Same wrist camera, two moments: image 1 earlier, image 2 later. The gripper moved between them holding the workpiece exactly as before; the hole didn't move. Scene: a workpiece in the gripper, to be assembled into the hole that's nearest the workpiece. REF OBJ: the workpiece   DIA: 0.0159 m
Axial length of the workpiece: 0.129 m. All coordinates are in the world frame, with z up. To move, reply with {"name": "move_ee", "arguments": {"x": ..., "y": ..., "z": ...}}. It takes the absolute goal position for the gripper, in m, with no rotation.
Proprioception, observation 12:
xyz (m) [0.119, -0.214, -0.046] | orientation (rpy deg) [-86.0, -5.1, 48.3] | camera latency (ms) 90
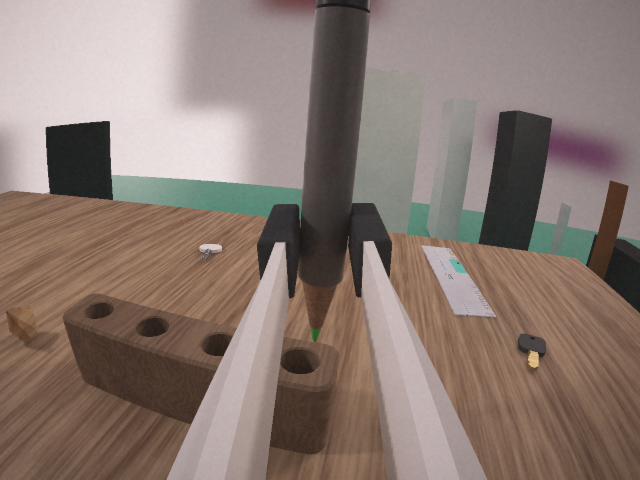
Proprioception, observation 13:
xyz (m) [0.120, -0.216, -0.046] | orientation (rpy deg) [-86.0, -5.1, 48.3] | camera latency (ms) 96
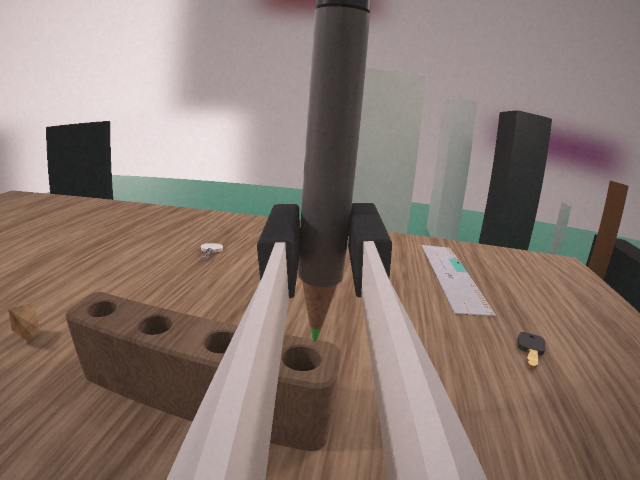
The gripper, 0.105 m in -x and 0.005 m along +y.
{"name": "move_ee", "arguments": {"x": 0.015, "y": -0.211, "z": -0.046}}
